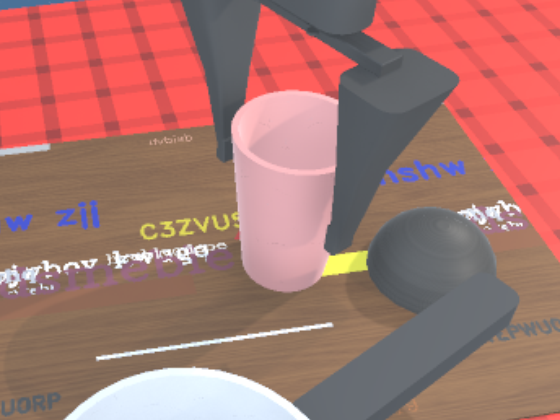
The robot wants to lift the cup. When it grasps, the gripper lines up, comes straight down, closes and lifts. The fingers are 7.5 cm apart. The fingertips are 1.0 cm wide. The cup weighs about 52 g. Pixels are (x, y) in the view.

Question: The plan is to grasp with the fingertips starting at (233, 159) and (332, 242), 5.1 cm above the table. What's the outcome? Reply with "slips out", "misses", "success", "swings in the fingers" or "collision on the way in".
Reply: success
